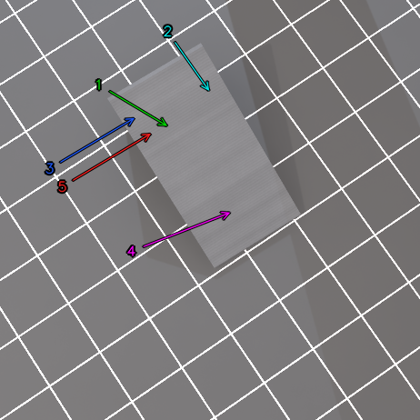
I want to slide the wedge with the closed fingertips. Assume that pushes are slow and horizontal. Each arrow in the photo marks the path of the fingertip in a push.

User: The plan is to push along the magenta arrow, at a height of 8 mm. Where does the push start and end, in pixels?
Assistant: From (143, 246) to (229, 213)

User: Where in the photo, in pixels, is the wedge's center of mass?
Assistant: (195, 141)

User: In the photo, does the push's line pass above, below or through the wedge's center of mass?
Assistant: Below it

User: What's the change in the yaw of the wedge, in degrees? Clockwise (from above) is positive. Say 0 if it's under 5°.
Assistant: -25
